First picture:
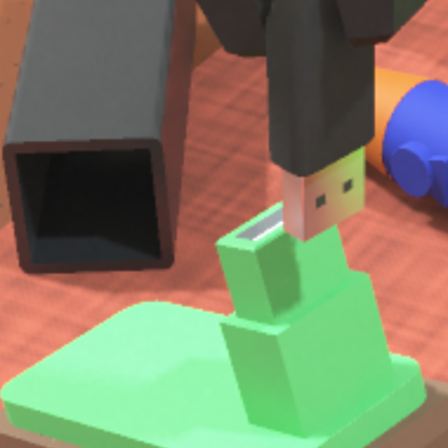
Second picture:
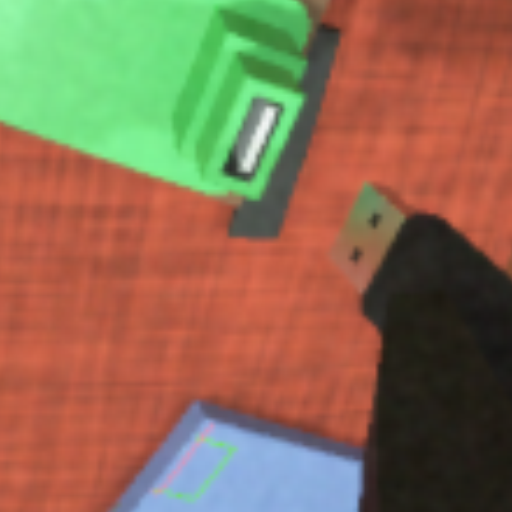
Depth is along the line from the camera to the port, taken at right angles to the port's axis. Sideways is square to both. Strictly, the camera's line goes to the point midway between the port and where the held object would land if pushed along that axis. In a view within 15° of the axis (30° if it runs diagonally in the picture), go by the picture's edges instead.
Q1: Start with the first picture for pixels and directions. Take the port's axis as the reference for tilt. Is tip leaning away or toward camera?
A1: away
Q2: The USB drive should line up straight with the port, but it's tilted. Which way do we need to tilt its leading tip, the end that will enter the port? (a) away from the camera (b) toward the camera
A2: b
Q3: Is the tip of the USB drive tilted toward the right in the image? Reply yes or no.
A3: no
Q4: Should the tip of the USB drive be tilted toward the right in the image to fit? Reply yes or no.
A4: yes
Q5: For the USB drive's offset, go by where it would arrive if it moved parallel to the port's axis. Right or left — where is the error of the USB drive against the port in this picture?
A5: Right
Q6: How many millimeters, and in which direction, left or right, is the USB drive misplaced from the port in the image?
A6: 7.2 mm, right
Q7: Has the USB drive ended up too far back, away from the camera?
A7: No
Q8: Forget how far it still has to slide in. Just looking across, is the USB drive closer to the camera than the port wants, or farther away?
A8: closer
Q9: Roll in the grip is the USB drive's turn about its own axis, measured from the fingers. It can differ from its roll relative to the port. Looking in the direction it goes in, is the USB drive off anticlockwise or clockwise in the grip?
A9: clockwise
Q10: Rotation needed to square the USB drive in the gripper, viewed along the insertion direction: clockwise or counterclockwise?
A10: Counterclockwise
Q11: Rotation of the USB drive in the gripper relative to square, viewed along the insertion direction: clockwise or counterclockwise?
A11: Clockwise
